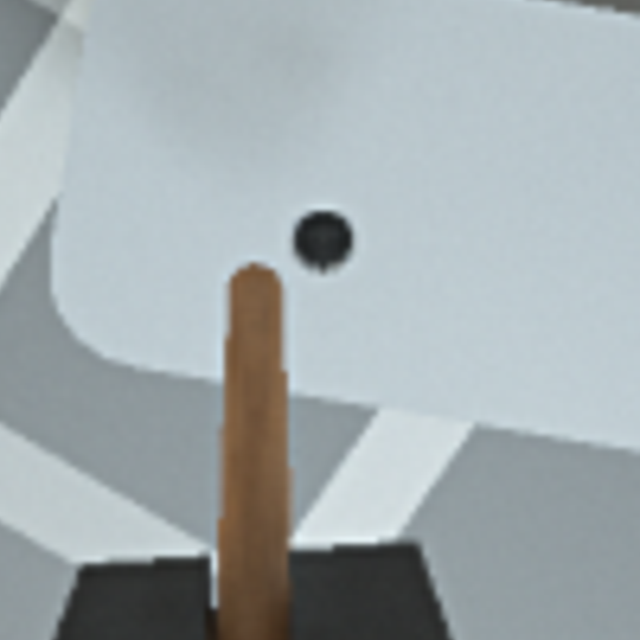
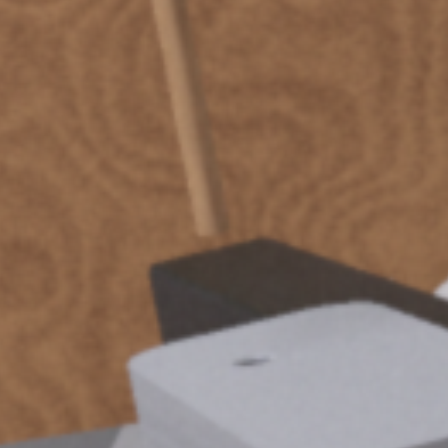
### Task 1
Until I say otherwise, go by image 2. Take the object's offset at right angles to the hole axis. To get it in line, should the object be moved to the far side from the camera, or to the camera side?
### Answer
To the camera side, 4.9 mm.
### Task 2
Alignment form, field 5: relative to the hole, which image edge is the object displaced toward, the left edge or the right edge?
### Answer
Left edge
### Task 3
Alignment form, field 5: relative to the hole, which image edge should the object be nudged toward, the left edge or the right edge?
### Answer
Right edge
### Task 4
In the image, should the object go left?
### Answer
No
